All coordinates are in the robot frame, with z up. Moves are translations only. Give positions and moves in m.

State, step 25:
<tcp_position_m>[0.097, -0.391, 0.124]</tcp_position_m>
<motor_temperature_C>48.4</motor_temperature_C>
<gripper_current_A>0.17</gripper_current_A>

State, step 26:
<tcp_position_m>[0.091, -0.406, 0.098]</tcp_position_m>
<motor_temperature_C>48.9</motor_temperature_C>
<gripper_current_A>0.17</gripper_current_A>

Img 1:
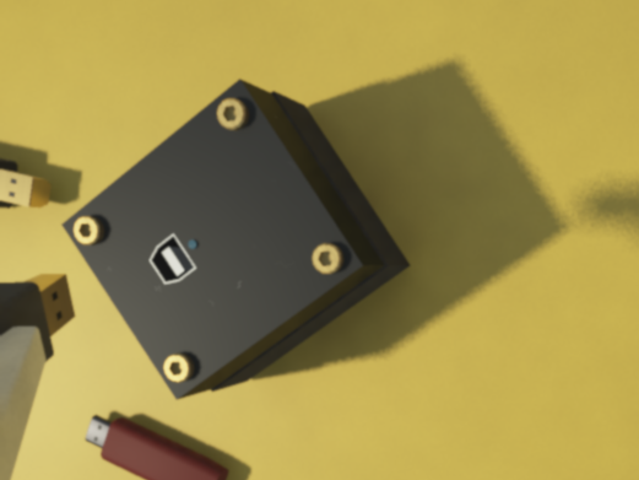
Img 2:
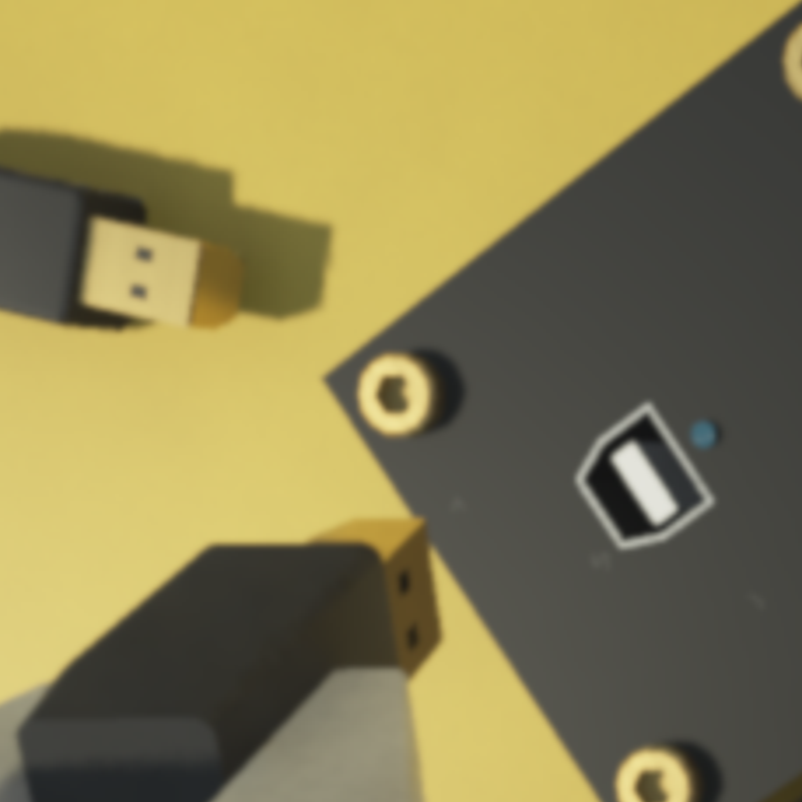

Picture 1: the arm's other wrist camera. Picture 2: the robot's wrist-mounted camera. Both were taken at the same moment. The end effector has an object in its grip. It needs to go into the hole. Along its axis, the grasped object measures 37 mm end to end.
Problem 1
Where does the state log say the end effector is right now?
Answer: [0.091, -0.406, 0.098]

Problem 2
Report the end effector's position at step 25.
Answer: [0.097, -0.391, 0.124]

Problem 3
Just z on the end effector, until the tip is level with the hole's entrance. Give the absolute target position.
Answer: [0.091, -0.406, 0.056]
